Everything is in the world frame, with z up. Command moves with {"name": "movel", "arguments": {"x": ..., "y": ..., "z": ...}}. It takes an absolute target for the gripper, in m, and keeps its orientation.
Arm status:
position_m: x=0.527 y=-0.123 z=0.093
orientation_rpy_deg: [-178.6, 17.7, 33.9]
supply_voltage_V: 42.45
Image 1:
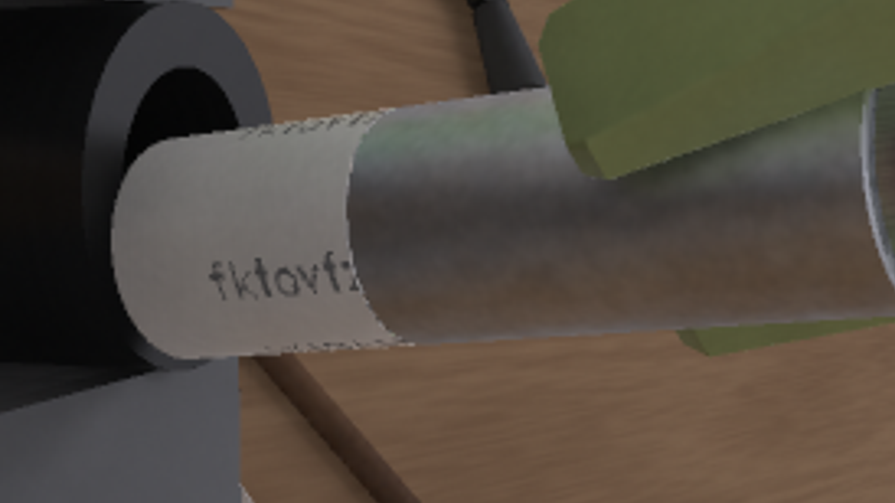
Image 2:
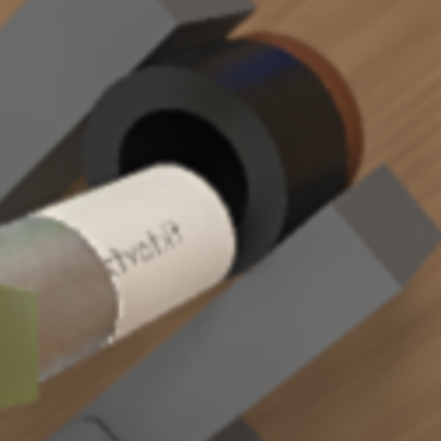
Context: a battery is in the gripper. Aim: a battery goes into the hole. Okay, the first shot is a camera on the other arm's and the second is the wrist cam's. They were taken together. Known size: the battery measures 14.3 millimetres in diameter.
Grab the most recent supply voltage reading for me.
42.45 V
